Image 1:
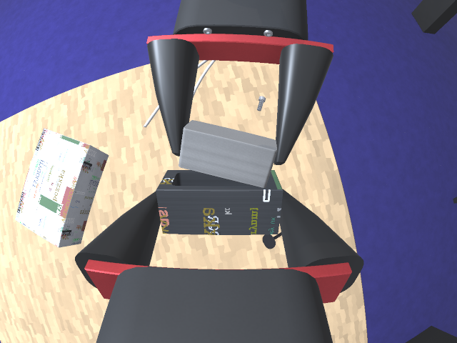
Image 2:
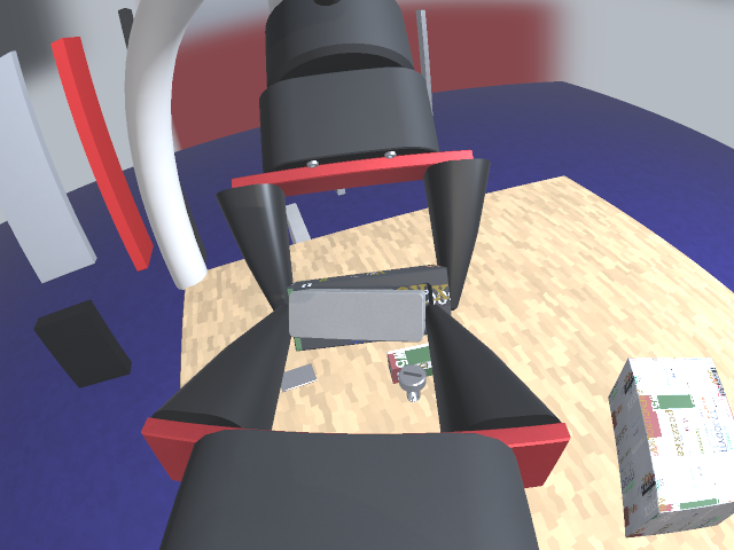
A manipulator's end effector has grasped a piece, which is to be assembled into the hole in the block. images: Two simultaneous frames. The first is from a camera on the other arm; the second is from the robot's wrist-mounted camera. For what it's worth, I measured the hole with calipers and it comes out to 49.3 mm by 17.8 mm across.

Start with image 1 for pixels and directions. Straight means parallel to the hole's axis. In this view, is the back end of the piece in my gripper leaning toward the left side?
No
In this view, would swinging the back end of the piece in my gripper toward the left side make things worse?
No
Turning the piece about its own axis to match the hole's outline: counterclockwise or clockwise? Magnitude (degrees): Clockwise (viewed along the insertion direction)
6.9° counterclockwise
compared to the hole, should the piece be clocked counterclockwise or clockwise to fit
counterclockwise
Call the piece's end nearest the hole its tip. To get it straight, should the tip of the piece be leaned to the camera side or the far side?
Lean it 5.6° to the camera side.
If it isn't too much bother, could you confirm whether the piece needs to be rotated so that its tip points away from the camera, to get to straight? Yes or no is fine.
No
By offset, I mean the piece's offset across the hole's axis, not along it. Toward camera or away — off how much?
2 mm toward the camera.
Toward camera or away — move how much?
2 mm away from the camera.
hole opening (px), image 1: (216, 178)
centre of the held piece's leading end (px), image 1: (223, 170)
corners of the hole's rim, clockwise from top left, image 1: (177, 172), (258, 172), (261, 185), (170, 185)
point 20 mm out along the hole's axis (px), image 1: (215, 145)
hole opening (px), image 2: (375, 310)
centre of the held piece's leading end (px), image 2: (365, 310)
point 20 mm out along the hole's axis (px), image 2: (377, 319)
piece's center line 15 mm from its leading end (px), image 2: (357, 314)
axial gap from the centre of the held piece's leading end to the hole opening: 6 mm
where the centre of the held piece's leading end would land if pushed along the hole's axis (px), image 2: (364, 308)
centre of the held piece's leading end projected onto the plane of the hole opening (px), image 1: (223, 180)
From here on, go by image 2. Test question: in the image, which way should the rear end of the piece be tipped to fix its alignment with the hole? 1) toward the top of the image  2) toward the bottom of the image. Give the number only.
2
